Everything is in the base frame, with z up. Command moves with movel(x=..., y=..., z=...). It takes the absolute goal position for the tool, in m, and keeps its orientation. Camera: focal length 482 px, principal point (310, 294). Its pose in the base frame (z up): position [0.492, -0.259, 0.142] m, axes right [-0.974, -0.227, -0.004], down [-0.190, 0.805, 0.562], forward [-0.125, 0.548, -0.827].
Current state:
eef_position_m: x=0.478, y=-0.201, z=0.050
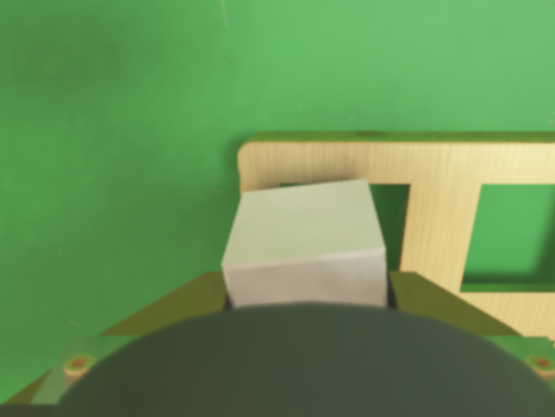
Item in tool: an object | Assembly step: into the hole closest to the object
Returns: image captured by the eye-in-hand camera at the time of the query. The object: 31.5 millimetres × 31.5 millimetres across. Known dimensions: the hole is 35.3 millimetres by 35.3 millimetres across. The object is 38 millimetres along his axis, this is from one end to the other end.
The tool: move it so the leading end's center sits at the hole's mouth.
movel(x=0.468, y=-0.199, z=0.043)
